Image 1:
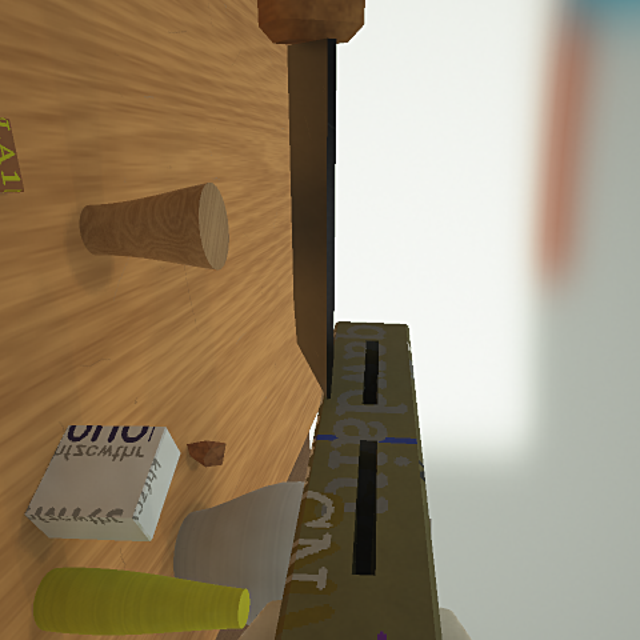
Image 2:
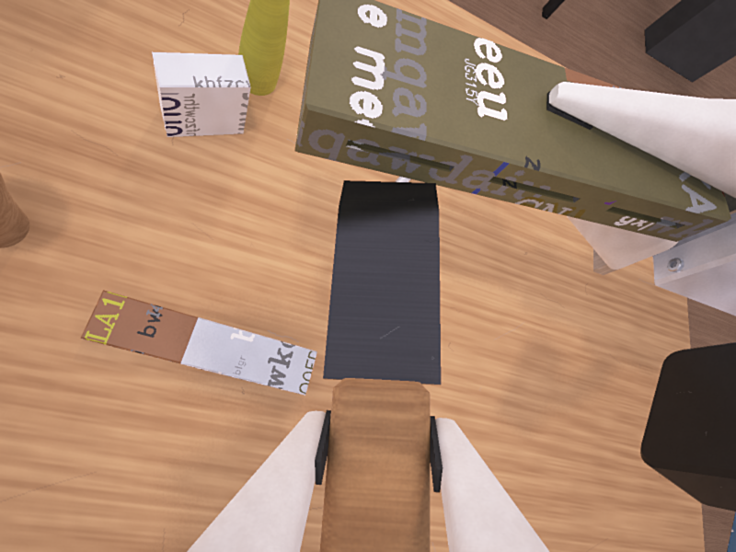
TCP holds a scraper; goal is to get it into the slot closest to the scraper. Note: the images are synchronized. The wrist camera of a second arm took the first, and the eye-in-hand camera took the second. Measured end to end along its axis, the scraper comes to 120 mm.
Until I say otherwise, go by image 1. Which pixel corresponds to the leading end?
(312, 368)

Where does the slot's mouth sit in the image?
(371, 369)

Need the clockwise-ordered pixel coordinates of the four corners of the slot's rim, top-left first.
(366, 340), (378, 340), (377, 404), (362, 404)

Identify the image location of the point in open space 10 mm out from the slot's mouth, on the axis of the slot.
(373, 317)

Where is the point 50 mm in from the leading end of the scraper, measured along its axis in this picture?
(308, 43)

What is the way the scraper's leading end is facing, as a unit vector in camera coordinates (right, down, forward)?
[-0.03, 0.88, 0.48]

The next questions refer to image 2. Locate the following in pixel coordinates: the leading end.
(389, 182)

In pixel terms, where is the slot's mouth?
(401, 156)

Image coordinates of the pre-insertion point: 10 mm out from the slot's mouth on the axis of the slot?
(400, 193)

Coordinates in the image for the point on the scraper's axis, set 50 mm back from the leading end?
(381, 381)

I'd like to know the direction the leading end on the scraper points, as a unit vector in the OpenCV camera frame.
[0.05, -0.93, 0.36]

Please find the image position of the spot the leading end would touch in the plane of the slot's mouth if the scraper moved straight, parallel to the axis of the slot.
(389, 181)

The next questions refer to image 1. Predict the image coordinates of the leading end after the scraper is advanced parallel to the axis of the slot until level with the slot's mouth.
(312, 369)

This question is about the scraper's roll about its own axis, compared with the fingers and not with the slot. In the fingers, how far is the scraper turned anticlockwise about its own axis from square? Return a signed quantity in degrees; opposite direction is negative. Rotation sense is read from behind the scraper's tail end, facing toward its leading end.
0

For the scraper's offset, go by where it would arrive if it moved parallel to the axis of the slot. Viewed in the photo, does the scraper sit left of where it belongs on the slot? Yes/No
Yes

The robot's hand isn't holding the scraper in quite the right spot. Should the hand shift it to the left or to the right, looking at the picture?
It should shift it to the right.

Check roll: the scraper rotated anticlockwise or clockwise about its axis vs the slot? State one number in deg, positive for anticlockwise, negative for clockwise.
19

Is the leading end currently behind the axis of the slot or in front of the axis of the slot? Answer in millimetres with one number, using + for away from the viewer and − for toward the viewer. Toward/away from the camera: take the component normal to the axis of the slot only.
-0.5

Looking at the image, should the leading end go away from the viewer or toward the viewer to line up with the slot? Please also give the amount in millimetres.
Away, 0.5 mm

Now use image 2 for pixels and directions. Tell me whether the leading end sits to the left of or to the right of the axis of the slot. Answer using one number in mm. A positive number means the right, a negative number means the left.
-2.7

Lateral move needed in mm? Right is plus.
2.7 mm
